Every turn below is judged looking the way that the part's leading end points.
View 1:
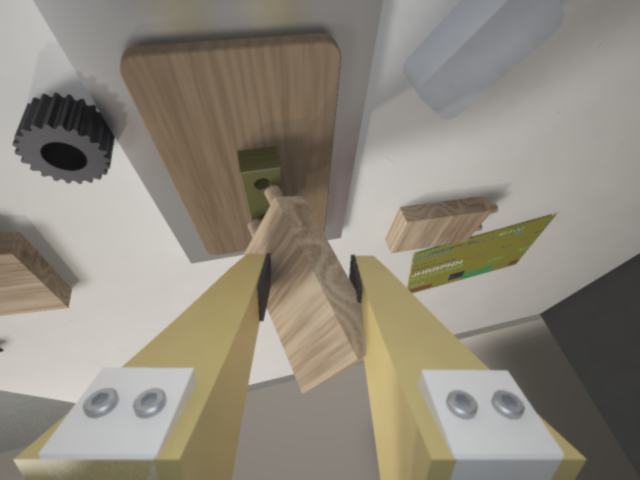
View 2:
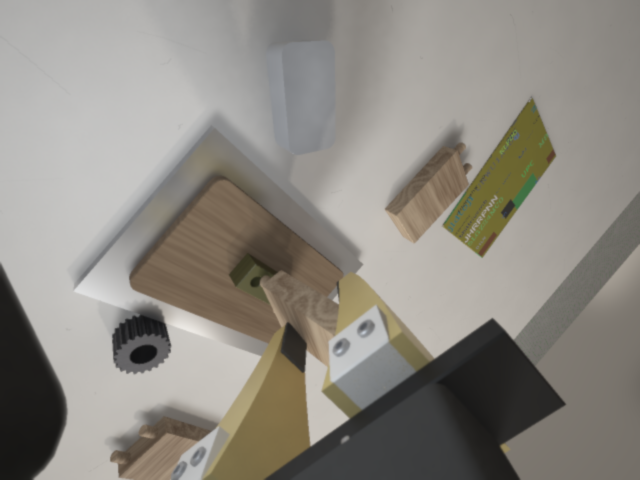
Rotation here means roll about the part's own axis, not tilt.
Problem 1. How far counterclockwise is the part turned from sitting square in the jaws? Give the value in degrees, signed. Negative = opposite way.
-29
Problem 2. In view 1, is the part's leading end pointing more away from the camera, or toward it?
Away
